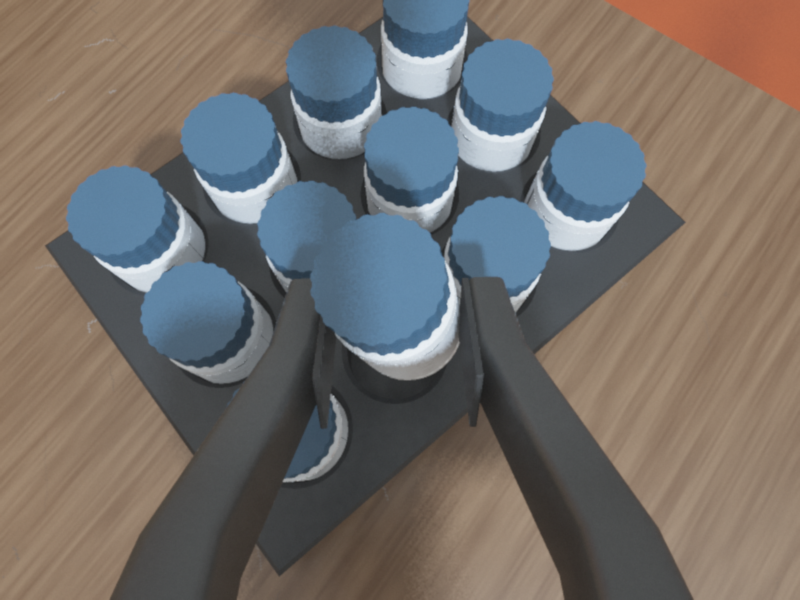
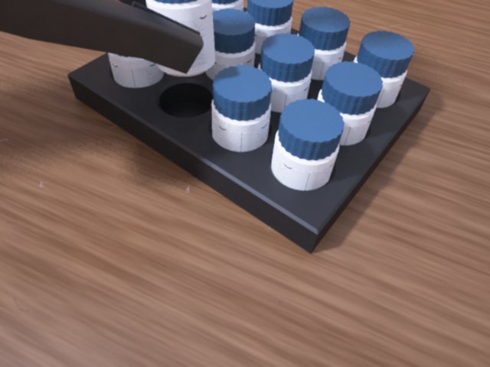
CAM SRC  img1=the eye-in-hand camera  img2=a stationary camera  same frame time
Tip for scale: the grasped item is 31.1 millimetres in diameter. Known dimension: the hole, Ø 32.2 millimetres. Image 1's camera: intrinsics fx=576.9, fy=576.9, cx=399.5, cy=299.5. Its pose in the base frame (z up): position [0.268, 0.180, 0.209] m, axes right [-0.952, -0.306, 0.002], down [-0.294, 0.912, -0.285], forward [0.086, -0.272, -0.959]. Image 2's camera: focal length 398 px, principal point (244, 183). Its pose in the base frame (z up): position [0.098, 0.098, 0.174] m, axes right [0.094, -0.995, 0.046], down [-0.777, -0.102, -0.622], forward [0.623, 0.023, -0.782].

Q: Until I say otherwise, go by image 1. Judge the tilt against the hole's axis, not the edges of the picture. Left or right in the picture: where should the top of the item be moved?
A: Right
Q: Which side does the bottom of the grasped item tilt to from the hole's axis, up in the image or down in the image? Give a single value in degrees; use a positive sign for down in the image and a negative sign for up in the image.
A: -1
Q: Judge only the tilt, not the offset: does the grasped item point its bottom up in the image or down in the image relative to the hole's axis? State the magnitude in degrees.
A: Up, 1°
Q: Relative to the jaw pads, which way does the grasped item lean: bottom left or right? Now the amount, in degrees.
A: Right, 9°
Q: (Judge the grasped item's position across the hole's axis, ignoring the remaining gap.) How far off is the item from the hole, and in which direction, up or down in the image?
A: 1.4 mm up
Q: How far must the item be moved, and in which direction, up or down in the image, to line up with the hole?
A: 1.4 mm down
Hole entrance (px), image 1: (395, 349)
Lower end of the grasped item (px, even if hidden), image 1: (409, 327)
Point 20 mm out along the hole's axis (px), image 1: (394, 336)
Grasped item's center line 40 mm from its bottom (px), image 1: (384, 288)
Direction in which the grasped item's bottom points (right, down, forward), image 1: [0.16, 0.27, 0.95]
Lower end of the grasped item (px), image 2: (186, 64)
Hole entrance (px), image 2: (186, 97)
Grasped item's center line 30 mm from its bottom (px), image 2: (180, 6)
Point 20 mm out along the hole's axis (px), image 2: (183, 68)
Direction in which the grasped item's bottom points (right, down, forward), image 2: [0.00, 0.73, 0.68]
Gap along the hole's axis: 0.0256 m
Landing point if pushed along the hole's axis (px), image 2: (189, 101)
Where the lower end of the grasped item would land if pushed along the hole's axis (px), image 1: (407, 345)
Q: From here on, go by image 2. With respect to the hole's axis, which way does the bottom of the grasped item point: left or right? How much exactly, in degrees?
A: Right, 2°
